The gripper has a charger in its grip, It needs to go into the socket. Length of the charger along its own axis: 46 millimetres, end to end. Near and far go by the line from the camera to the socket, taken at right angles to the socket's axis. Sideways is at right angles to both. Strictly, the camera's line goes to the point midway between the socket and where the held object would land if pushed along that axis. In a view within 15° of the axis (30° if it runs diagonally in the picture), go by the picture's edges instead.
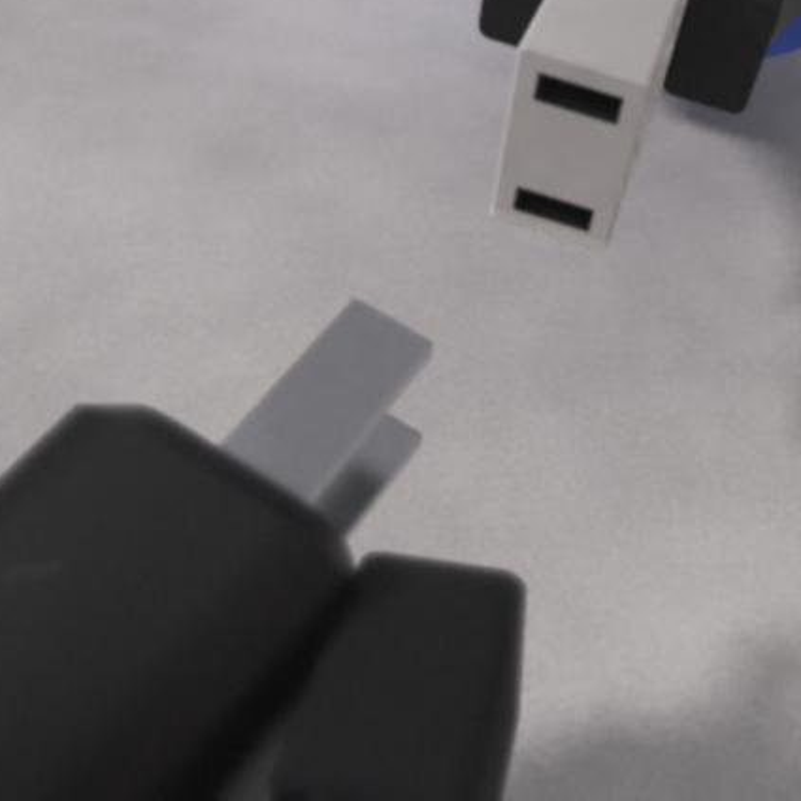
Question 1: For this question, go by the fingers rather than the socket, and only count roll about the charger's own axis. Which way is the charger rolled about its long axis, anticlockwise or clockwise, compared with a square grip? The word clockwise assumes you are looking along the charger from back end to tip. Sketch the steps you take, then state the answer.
Across its tip, its midline runs from (356, 351) to (429, 395)
Square in the fingers, that would run from (356, 356) to (429, 391)
So it's rolled about 10° clockwise
So: clockwise
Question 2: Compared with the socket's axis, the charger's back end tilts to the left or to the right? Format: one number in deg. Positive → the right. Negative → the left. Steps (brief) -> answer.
Tip at (392, 373)
30 mm back along its center line: (83, 745)
If it were straight, that would be at (191, 779)
The difference has a component of 121.5 px to the left
At about 18.84 px/mm, that's 121.5 / 18.84 = 6.4 mm
Its back end leans asin(6.4 / 30) = 12° that way, so its tip points to the right
So: -12
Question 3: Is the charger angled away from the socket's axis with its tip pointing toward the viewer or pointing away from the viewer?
toward
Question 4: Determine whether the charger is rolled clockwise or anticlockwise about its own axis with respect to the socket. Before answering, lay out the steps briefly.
Across its tip, its midline runs from (356, 351) to (429, 395)
Matched to the socket, that would run from (356, 353) to (429, 394)
So it's rolled about 2° clockwise
So: clockwise
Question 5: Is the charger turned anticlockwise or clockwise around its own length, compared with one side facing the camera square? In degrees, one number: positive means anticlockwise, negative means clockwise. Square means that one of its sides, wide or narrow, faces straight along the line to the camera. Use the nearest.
18
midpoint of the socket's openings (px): (564, 156)
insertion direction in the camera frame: [0.23, -0.69, 0.68]
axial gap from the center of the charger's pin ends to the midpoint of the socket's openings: 29.7 mm
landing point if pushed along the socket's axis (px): (508, 141)
